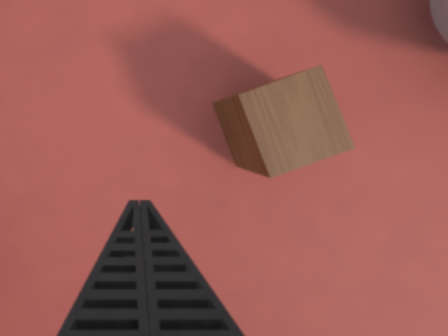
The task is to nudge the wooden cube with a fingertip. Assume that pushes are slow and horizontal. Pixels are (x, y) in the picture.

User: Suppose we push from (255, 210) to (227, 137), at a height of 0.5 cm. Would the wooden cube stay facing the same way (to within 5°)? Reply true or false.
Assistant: false
